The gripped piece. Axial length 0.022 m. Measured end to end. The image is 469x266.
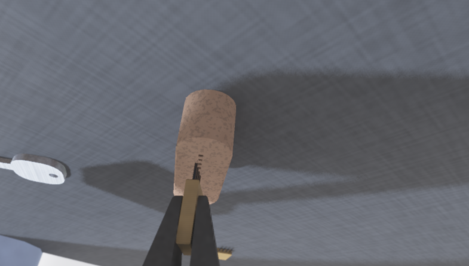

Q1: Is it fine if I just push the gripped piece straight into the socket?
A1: No. Twist the gripped piece 11.5° clockwise, as seen from its tail end. Then slide it straight in.

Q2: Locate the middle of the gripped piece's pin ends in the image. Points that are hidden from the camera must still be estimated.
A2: [198, 169]

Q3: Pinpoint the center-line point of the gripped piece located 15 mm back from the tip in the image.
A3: [190, 220]

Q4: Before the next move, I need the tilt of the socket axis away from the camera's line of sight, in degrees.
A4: 61.8

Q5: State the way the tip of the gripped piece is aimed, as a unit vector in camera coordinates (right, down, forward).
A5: [0.07, -0.82, 0.57]

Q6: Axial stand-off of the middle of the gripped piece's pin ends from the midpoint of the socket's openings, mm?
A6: 2 mm

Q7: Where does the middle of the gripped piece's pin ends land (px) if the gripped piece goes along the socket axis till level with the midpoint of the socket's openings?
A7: [199, 162]

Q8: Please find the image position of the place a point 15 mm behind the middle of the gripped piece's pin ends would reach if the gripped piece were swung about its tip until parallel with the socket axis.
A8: [190, 220]
